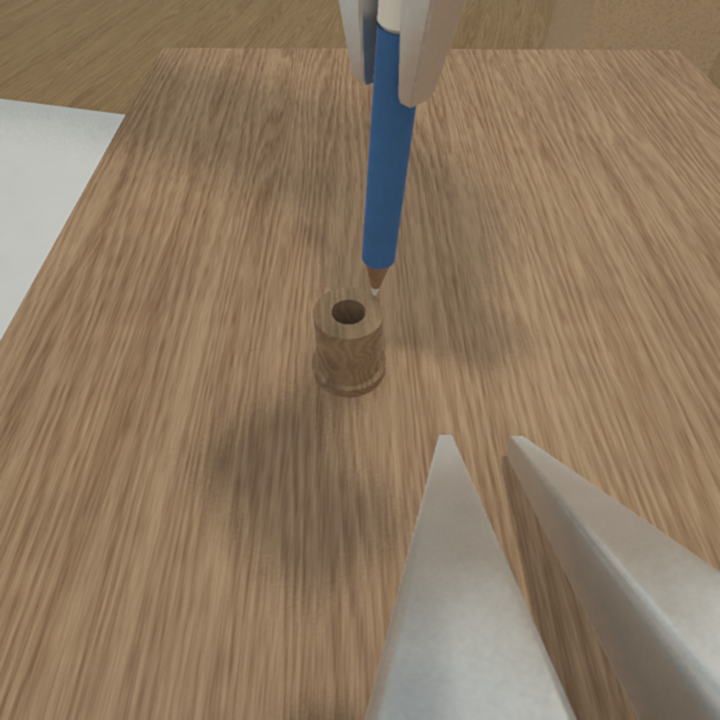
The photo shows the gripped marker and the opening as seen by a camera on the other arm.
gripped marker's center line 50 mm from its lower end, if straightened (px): [380, 168]
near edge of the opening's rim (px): [348, 324]

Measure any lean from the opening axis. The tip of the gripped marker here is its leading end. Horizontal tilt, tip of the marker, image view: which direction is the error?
Left

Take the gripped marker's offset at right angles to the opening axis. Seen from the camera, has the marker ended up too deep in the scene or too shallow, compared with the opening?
Too deep
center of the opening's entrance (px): [348, 311]
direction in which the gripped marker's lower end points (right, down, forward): [-0.05, 0.59, 0.80]
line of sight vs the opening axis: 44°
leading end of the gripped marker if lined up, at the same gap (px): [348, 311]
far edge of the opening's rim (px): [349, 299]
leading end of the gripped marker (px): [374, 294]

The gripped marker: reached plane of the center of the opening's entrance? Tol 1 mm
yes

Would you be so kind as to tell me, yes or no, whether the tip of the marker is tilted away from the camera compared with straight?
Yes

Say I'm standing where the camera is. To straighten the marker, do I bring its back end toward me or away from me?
Away
